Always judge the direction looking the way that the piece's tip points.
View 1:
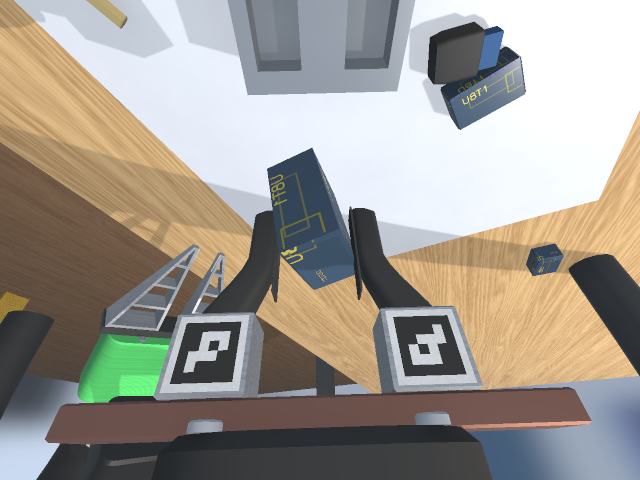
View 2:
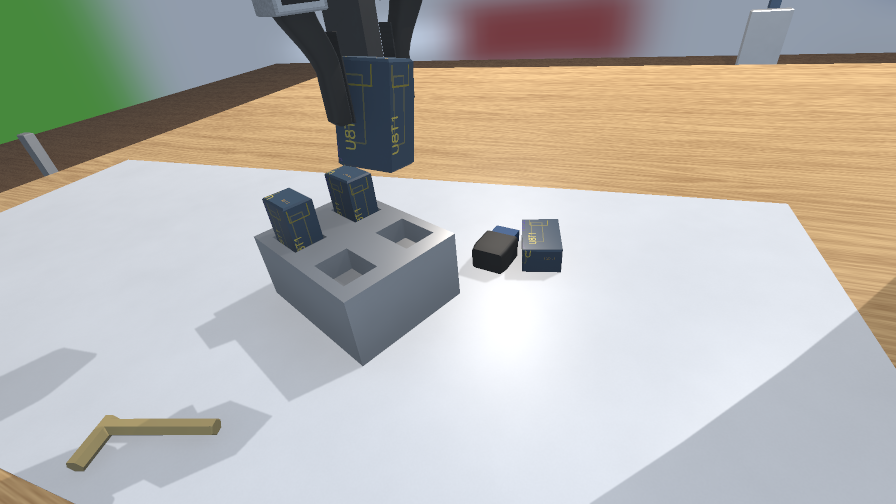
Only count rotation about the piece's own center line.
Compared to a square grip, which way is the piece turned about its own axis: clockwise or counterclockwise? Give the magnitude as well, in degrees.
Counterclockwise, 20°

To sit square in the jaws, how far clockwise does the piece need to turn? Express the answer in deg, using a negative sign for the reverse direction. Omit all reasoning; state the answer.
20
